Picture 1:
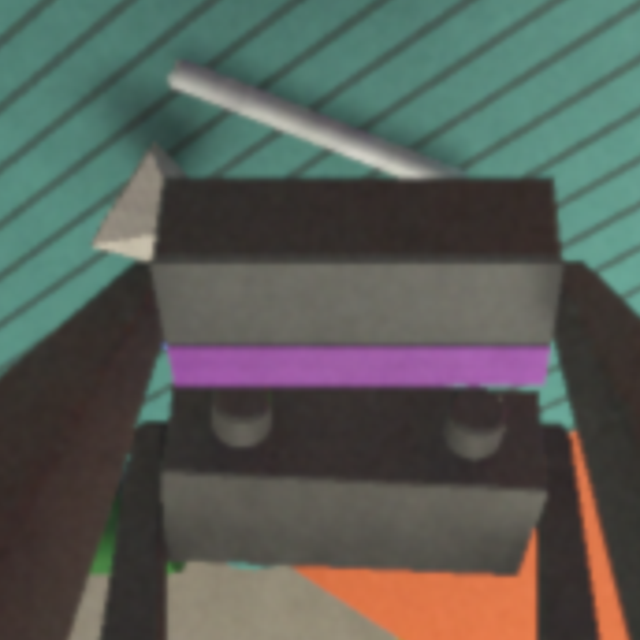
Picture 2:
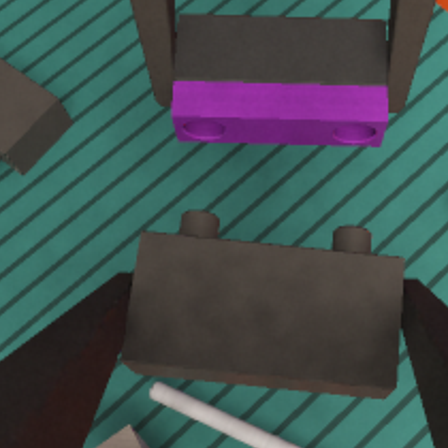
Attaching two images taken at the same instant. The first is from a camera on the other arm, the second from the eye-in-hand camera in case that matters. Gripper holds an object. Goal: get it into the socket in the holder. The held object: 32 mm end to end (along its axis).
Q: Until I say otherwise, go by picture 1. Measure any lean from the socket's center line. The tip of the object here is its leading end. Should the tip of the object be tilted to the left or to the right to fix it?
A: The tip should be tilted to the left.

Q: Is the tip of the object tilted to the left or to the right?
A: The tip is tilted to the right.

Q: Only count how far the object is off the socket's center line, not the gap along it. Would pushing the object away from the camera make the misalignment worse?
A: Yes
